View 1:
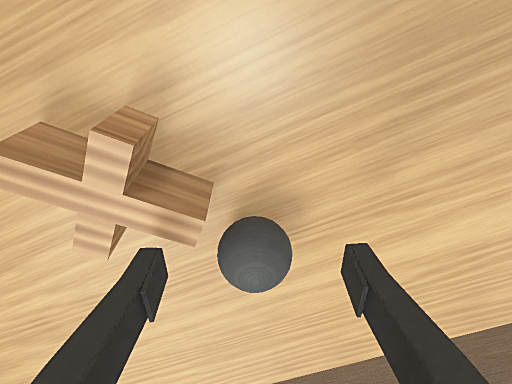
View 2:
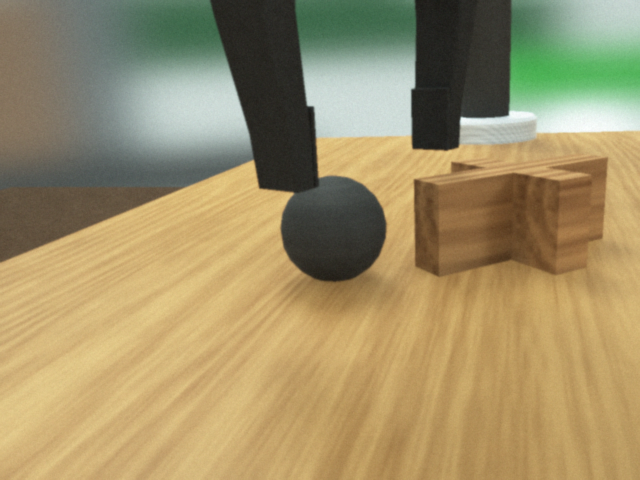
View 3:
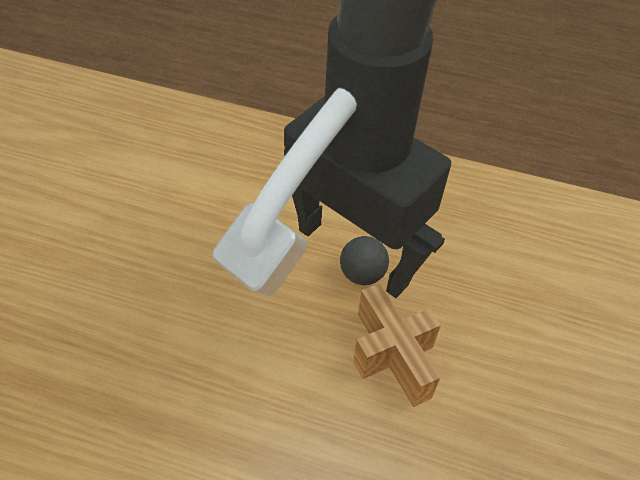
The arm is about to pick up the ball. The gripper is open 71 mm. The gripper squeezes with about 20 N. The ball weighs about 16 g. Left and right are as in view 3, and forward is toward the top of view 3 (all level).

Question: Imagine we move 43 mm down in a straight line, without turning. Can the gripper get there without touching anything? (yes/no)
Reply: no
